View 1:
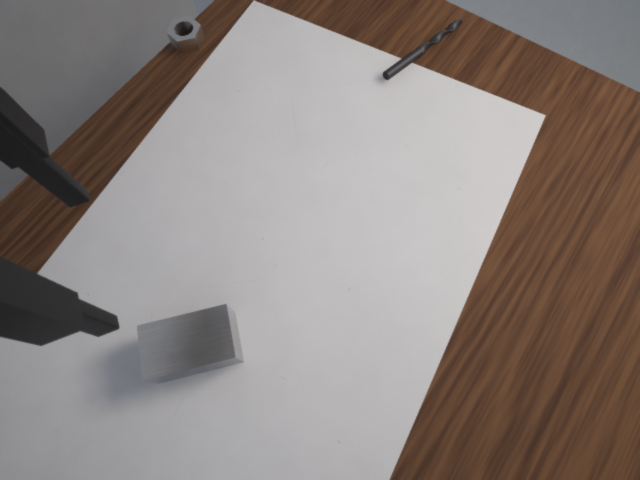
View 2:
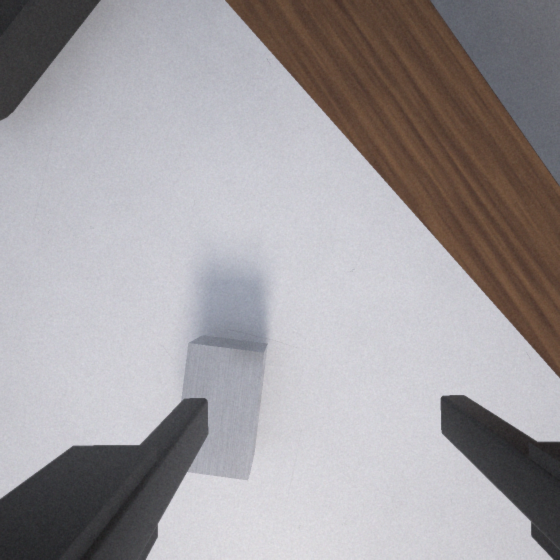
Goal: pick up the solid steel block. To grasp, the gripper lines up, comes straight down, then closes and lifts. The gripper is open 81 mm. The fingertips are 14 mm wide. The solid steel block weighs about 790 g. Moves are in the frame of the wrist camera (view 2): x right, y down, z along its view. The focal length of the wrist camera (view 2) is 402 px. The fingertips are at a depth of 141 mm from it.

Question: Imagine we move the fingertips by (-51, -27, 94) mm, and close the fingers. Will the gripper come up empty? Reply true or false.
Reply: true

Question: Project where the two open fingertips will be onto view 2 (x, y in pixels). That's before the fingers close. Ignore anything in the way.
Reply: (150, 316) and (287, 314)

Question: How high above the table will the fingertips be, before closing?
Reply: 19 mm

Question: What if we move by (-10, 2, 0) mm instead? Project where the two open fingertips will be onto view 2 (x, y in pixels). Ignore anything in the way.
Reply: (180, 423) and (410, 420)

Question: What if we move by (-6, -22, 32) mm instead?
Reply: (208, 340) and (397, 338)

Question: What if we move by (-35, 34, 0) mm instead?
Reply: (108, 511) and (337, 511)

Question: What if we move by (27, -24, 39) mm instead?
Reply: (284, 333) and (465, 330)

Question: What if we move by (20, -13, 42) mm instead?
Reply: (267, 357) and (446, 354)

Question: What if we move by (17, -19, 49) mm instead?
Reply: (261, 341) and (433, 338)

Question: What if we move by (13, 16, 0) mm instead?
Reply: (244, 462) and (475, 460)

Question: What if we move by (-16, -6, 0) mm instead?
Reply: (163, 400) and (393, 398)
